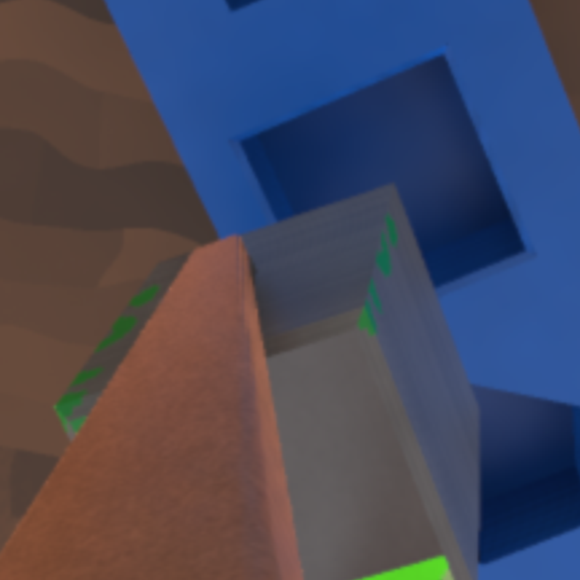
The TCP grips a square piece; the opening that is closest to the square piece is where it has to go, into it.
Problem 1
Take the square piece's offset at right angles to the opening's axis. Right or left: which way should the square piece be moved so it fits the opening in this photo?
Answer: right

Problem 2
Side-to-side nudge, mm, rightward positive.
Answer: 6.7 mm

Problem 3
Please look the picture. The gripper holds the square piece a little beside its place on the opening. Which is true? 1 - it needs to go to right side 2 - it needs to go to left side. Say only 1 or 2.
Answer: 1

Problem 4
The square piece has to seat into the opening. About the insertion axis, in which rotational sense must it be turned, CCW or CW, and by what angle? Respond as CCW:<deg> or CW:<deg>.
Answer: CCW:3.0

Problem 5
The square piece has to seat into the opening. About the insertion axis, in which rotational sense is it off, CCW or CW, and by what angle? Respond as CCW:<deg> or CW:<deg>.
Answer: CW:3.0

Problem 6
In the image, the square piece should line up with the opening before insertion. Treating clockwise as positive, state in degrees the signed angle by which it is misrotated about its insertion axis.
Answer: +3.0°

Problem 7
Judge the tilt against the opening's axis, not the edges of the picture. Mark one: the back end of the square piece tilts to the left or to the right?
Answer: left

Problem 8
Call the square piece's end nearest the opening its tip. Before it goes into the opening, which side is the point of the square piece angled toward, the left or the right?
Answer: It's angled toward the right.

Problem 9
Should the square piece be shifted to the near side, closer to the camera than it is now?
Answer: Yes

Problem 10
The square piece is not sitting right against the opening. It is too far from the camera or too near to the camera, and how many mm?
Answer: Too far from the camera, by 7.4 mm.
